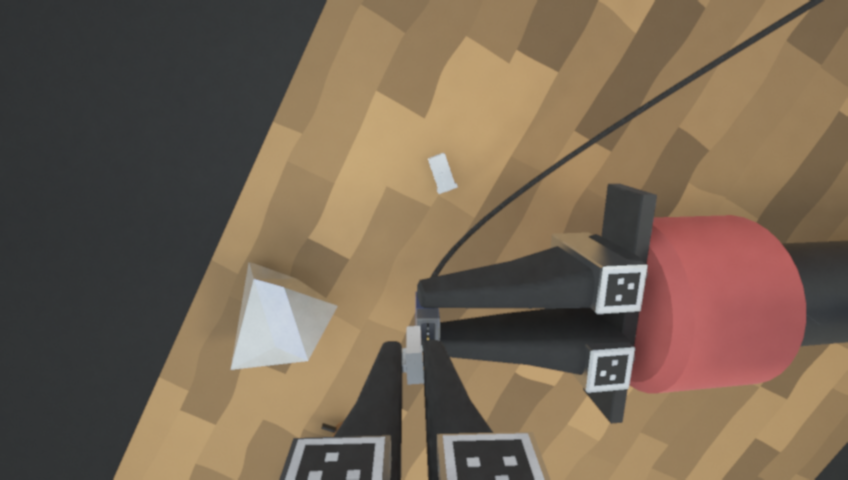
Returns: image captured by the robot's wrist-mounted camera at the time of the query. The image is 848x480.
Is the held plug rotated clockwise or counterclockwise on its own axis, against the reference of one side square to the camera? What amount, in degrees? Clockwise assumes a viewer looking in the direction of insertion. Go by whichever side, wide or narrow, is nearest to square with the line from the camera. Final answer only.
Counterclockwise, 3°

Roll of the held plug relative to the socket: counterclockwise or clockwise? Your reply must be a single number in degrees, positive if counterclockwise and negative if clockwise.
4

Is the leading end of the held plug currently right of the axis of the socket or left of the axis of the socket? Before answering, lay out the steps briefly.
Leading end at [414, 337], socket at [428, 335]
Gap along the axis ≈ 1.0 mm
Pushed straight in, it lands at [414, 336]
Its miss has a component of 14.1 px left
Scale that way ≈ 2.94 px/mm
Offset = 14.1 / 2.94 = 4.8 mm
=> Left
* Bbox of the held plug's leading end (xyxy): [406, 325, 421, 350]
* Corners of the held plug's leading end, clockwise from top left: [406, 326], [419, 325], [421, 349], [408, 350]
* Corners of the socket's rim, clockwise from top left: [420, 323], [435, 323], [435, 348], [420, 348]
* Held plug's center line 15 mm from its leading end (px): [414, 361]
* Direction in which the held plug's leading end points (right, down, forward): [-0.03, -0.28, 0.96]
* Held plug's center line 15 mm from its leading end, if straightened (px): [414, 361]
